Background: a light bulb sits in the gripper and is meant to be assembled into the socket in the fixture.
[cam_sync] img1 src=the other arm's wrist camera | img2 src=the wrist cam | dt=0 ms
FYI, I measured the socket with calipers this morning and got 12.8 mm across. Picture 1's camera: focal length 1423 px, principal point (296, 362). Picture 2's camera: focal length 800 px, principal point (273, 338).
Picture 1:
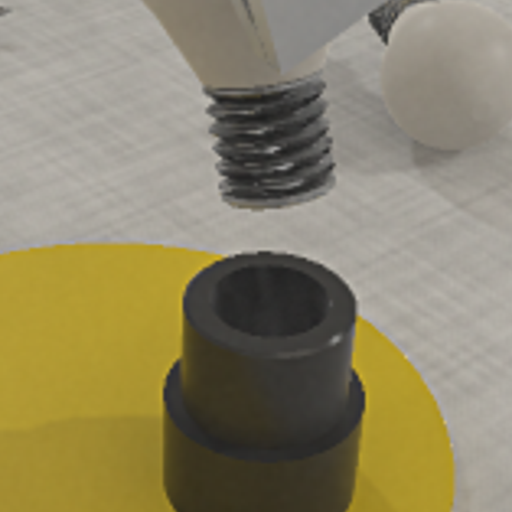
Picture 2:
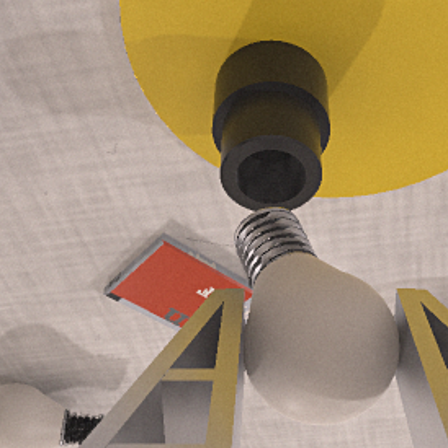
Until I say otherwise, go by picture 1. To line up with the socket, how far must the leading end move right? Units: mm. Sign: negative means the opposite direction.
-0.2
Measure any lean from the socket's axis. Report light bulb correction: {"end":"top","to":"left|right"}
{"end":"top","to":"right"}
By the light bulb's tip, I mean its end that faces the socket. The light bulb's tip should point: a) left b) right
a
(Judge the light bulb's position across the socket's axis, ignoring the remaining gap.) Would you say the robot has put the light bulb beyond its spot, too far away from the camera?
No
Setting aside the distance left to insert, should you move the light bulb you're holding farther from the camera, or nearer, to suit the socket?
Farther
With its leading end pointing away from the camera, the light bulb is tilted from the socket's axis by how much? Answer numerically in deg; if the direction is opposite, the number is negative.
-15
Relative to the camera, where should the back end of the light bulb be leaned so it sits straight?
Toward the camera
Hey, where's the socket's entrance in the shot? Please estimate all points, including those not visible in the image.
(270, 300)
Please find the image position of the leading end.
(278, 191)
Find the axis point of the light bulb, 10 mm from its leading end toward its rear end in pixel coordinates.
(265, 92)
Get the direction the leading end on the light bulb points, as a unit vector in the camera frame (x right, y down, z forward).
[0.13, 0.91, 0.40]
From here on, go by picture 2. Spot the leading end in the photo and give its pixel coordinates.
(265, 231)
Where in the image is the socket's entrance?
(271, 177)
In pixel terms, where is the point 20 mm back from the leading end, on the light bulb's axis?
(306, 316)
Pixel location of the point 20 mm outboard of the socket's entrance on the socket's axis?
(270, 258)
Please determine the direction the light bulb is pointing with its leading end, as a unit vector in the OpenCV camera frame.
[-0.32, -0.74, 0.59]
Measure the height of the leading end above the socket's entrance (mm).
14.3 mm
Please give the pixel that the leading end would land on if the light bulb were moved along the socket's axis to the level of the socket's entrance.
(265, 175)
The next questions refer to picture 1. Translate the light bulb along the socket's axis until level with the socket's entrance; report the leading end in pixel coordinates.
(271, 305)
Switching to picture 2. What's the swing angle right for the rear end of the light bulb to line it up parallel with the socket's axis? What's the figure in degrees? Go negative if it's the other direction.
-19
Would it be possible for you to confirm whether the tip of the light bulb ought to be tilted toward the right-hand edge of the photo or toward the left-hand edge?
It ought to be tilted toward the right-hand edge.
